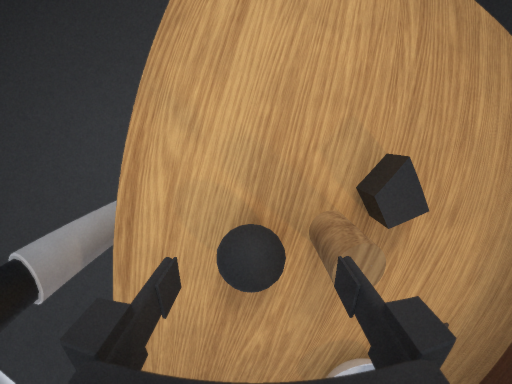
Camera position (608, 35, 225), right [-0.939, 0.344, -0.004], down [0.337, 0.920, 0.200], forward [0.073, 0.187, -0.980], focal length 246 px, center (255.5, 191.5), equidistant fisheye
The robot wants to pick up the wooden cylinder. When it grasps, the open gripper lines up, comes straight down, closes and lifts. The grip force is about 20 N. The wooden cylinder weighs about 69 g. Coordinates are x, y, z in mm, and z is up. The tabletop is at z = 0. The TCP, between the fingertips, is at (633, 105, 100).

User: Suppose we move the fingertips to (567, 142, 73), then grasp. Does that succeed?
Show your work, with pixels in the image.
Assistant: Open fingertips: (296, 268) and (408, 259)
Their height above the table: 73 mm
Way in: clear.
The fingers overlap it by 10 mm from their tips.
Width at the pads: 41 mm
Once gripped, the pads press on it head-on.
Weight: about 69 g
Center of mass: (342, 247), 1 mm horizontally from the middle of where it's gripped
The pads can hold that.
Answer: Yes

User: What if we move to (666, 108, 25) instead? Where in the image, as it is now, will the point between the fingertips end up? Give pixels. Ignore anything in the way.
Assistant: (223, 244)

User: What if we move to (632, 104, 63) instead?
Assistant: (258, 246)

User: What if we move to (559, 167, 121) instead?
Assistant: (399, 323)

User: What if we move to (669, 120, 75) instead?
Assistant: (217, 287)

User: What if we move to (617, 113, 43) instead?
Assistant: (280, 240)

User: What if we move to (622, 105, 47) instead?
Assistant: (270, 235)

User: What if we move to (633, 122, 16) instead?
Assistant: (263, 242)

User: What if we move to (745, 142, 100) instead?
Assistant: (139, 343)
